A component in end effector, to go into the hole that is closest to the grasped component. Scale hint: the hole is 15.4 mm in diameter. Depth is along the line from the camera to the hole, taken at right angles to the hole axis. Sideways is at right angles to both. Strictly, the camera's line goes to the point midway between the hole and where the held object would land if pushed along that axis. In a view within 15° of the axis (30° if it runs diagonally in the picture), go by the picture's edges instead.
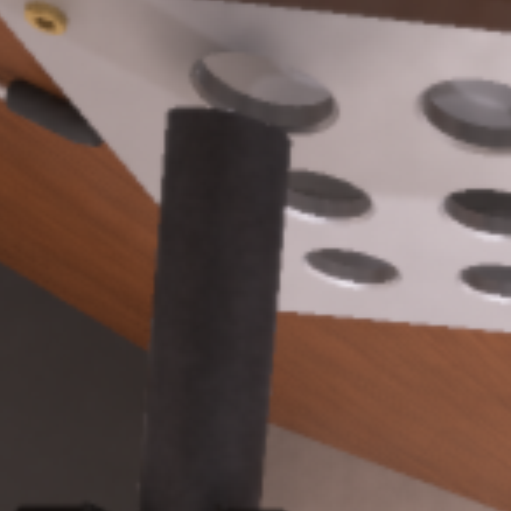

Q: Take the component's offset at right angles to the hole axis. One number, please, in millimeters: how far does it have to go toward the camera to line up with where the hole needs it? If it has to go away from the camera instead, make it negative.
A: +2 mm

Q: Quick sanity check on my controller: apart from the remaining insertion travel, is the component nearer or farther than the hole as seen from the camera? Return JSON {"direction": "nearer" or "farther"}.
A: {"direction": "farther"}

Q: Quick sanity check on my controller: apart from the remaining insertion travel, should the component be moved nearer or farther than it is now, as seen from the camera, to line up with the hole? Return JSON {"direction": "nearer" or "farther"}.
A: {"direction": "nearer"}

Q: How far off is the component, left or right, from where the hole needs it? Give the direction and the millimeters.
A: 3 mm left

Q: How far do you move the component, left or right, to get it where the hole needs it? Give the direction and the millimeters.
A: 3 mm right

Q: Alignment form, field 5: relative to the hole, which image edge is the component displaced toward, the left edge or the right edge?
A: Left edge

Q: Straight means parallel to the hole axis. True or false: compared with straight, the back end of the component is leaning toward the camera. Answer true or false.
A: false

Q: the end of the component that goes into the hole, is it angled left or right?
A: left
